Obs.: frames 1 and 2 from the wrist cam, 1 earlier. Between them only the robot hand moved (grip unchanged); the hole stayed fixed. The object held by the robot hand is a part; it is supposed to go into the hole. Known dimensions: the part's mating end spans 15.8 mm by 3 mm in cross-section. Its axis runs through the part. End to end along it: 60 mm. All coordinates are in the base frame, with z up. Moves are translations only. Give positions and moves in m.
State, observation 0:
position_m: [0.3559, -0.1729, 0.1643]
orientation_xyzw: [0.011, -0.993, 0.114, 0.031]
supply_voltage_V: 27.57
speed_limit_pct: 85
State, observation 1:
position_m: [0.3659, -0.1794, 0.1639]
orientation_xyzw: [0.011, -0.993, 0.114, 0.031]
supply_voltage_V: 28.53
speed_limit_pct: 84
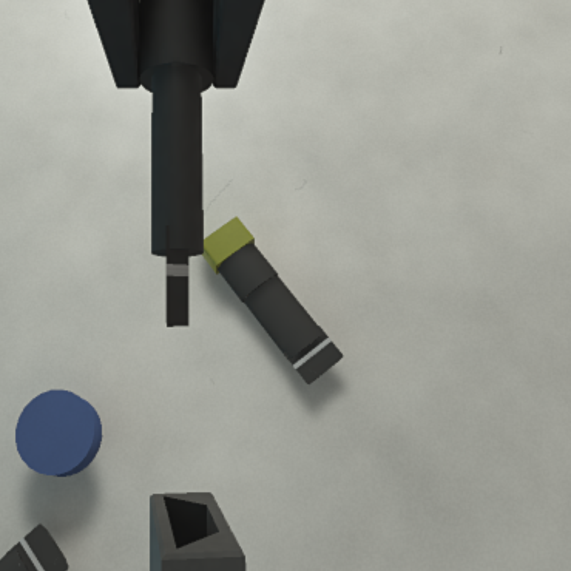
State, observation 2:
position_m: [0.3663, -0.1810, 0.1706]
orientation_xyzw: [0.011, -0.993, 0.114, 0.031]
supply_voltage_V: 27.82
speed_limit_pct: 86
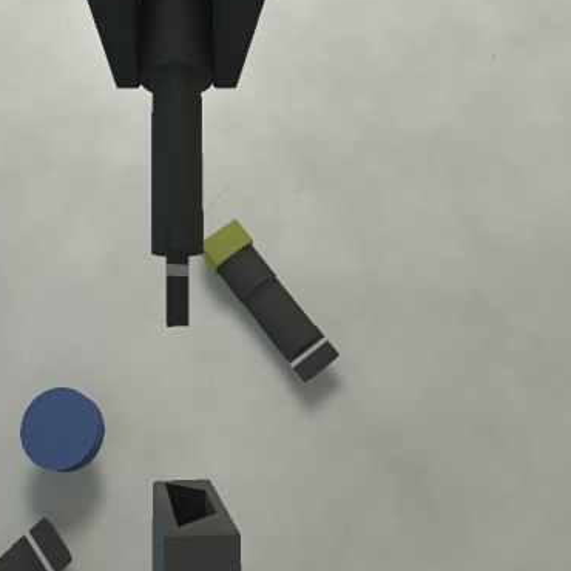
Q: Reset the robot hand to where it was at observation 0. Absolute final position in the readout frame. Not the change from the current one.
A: [0.3559, -0.1729, 0.1643]
